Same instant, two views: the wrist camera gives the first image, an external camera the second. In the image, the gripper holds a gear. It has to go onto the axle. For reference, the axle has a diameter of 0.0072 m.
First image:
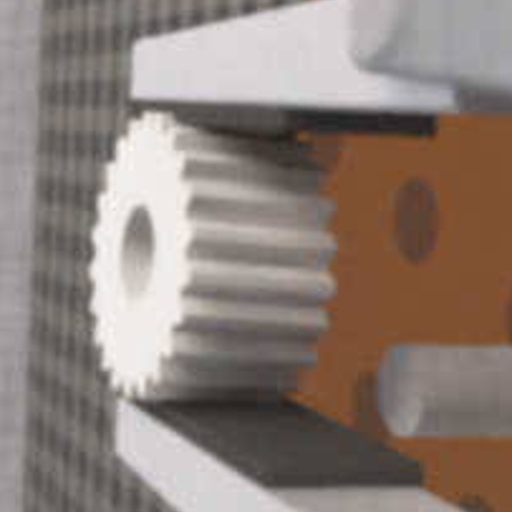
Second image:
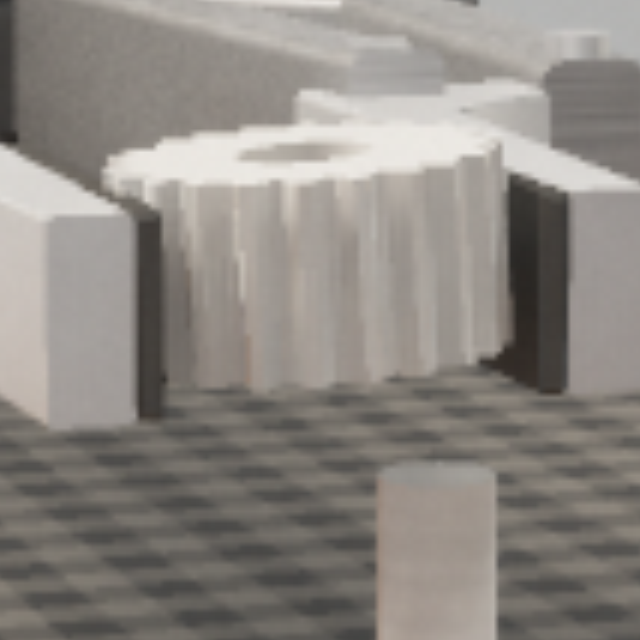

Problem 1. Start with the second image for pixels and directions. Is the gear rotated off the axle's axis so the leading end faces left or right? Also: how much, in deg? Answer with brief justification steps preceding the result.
Leading end at x=317, y=348
10 mm back along its center line: x=305, y=178
If it were straight, that would be at x=316, y=177
The difference has a component of 10.7 px left
At about 17.35 px/mm, that's 10.7 / 17.35 = 0.6 mm
Its back end leans asin(0.6 / 10) = 3° that way, so its leading end points right
Answer: Right, 3°
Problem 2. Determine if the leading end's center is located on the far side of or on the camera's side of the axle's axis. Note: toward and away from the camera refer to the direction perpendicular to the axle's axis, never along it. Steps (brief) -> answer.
The second image: leading end at x=317, y=348, axle at x=437, y=474
The first image: leading end at x=270, y=265, axle at x=399, y=390
Let g be the gap along the axis, d the offset away from the second image's camera, and s the offset to the right in the second image
s ≈ -7.1 mm
In the second image it looks 7.4 mm out along the axis: 0.98 g + 0.22 d = 7.4
In the first image it looks 9.6 mm out along the axis: 0.88 g - 0.41 d + 0.24 s = 9.6
Solving: g = 9.3 mm, d = -7.7 mm
Answer: Camera's side
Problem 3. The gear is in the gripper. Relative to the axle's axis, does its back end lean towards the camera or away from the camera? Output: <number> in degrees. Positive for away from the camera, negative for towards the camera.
-1
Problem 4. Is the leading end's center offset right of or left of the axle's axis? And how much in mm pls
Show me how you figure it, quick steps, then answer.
Leading end at x=317, y=348, axle at x=437, y=474
Gap along the axis ≈ 9.3 mm
Pushed straight on, it lands at x=317, y=503
Its miss has a component of 119.7 px left
Scale that way ≈ 16.76 px/mm
Offset = 119.7 / 16.76 = 7.1 mm
Answer: Left, 7.1 mm
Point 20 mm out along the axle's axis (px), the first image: x=162, y=390
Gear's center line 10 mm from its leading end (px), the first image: x=154, y=255
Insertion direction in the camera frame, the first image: [0.98, 0.05, 0.21]
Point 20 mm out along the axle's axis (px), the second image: x=437, y=147
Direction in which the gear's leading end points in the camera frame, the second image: [0.06, 0.98, 0.21]
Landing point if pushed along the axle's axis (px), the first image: x=374, y=267
